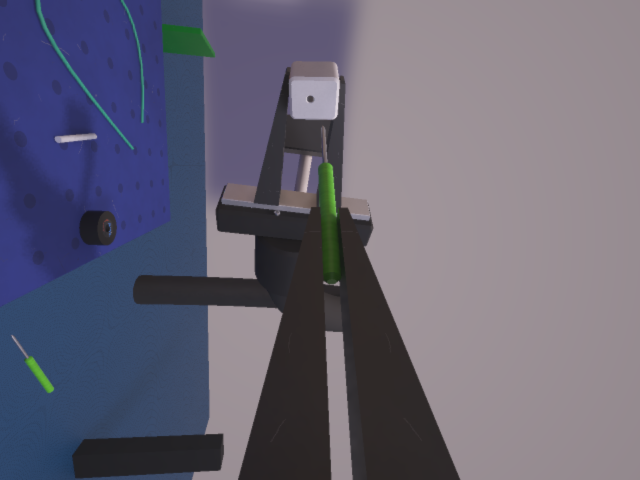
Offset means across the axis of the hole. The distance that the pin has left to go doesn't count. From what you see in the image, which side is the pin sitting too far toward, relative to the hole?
The right
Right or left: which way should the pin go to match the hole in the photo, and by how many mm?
Left, 7.0 mm
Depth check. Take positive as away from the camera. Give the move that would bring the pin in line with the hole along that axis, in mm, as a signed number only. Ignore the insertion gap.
+4.6
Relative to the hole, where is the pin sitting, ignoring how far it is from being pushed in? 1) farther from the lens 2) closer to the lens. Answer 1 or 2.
2
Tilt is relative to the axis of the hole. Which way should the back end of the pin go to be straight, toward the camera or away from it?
Toward the camera, by 2°.
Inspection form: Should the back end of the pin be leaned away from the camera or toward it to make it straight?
The back end should be leaned 2° toward the camera.
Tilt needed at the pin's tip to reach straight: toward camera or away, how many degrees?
Away, 2°
